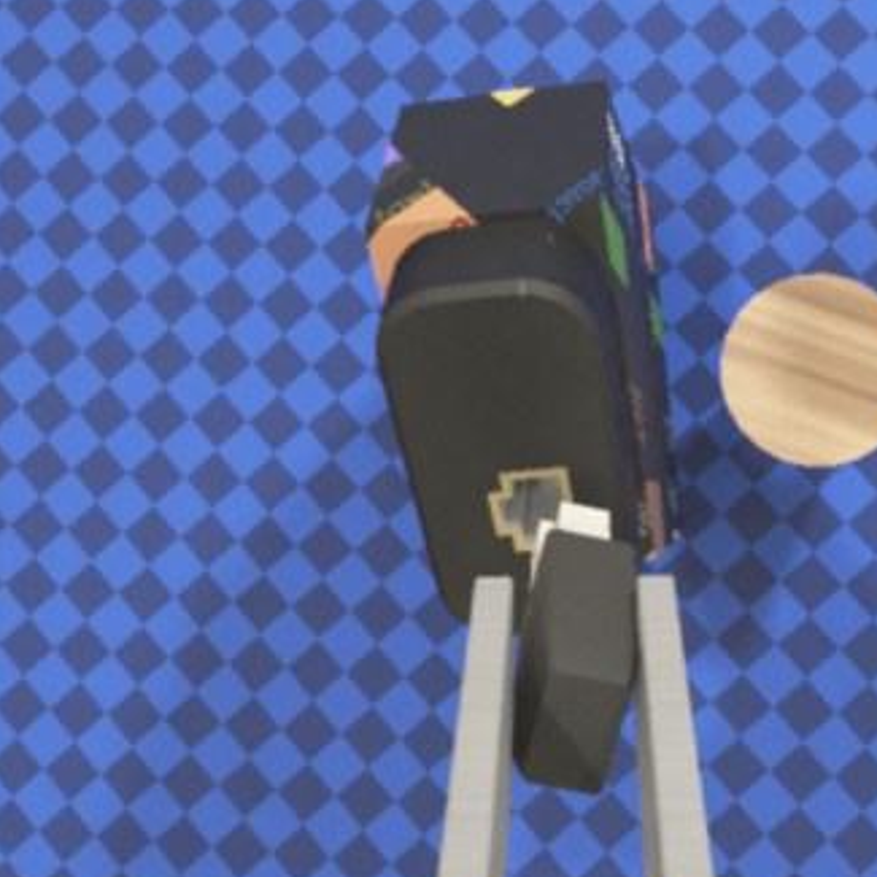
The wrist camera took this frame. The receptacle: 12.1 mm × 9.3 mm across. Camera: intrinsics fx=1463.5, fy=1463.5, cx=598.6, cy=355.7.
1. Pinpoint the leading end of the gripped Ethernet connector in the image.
(575, 542)
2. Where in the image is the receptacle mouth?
(540, 510)
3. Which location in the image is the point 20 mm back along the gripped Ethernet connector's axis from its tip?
(575, 615)
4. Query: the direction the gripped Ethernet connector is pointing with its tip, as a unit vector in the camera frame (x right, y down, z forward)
[-0.02, -0.34, 0.94]
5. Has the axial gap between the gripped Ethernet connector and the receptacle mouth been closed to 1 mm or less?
No
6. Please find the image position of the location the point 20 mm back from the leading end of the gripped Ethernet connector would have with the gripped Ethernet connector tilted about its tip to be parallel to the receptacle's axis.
(570, 646)
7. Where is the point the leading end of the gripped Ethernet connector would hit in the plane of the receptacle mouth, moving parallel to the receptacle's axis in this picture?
(576, 514)
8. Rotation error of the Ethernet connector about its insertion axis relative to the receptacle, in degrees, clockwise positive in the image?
+22
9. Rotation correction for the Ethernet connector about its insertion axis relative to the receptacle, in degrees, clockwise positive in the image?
-22
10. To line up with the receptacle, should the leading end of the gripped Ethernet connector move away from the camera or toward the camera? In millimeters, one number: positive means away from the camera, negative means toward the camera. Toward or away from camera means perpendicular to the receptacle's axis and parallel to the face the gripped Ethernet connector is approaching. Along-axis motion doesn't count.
-0.5
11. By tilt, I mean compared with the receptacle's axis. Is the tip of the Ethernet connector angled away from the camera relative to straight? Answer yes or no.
yes
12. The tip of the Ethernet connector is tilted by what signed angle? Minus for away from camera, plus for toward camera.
-14°
